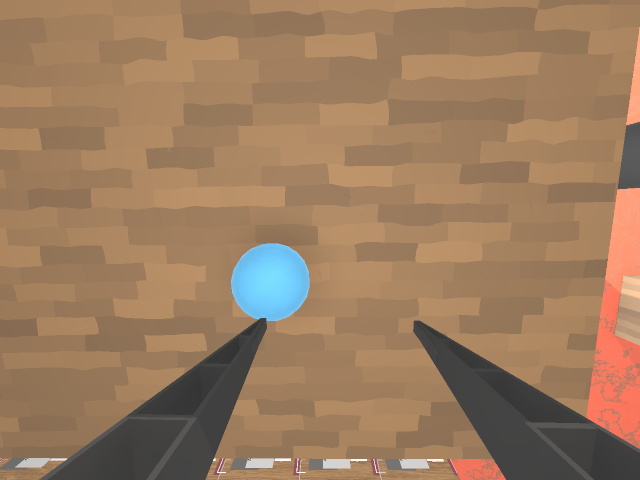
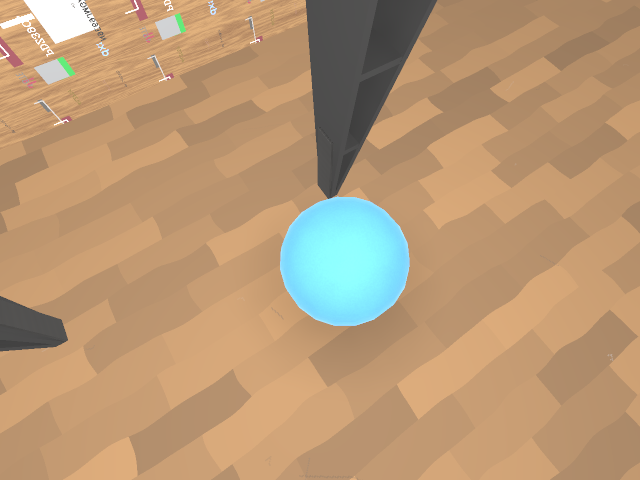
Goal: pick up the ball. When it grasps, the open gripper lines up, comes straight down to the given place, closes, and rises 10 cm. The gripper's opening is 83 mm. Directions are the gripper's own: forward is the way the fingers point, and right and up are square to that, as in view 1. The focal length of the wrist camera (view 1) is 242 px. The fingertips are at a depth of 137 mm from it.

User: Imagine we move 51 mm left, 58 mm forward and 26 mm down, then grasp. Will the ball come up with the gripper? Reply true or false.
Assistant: false

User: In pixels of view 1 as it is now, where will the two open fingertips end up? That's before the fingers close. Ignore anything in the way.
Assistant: (222, 319) and (323, 320)

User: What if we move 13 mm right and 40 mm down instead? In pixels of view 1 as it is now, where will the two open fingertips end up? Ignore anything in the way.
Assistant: (289, 388) and (430, 390)

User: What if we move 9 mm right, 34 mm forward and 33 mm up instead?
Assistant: (290, 255) and (411, 257)

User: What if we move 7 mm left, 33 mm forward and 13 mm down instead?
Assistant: (268, 319) and (385, 321)

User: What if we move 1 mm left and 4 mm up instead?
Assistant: (264, 316) and (411, 319)

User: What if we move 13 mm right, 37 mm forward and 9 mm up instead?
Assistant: (296, 288) and (413, 290)

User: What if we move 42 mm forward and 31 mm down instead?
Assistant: (280, 336) and (390, 338)

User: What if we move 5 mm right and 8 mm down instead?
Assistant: (275, 337) and (421, 339)

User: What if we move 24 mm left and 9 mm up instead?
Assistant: (224, 307) and (371, 309)
